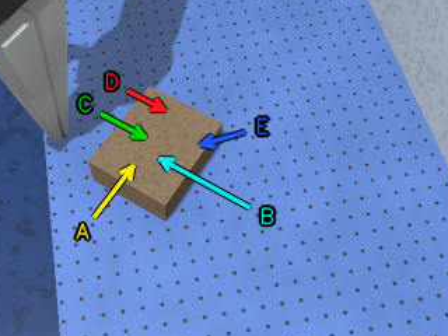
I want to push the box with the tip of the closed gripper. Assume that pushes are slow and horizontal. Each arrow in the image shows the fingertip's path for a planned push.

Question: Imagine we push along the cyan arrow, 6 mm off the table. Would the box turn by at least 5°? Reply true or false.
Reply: false
